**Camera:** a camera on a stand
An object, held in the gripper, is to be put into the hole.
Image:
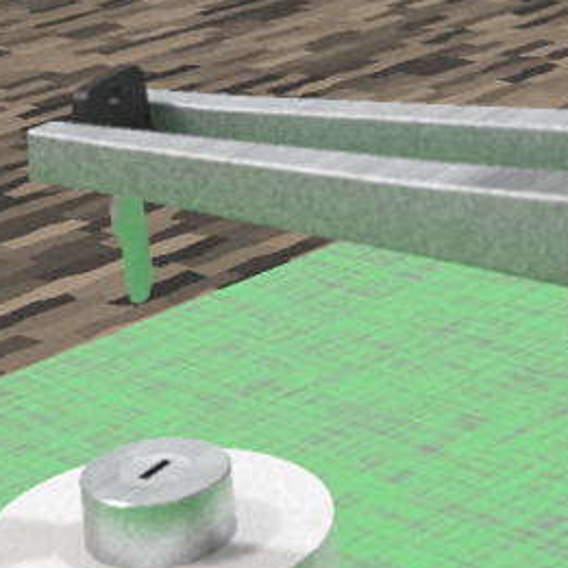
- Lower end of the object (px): [139, 300]
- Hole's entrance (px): [155, 469]
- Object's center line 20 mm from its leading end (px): [125, 203]
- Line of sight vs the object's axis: 68°
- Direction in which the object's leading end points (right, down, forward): [0.11, 0.97, 0.22]
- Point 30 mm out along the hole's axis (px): [141, 324]
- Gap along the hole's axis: 35.1 mm
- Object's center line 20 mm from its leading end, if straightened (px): [130, 201]
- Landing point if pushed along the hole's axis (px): [155, 469]
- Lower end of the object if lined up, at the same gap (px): [139, 300]
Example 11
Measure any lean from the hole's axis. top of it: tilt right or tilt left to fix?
right
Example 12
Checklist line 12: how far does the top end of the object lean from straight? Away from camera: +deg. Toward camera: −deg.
-2°
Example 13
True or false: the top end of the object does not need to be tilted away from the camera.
False
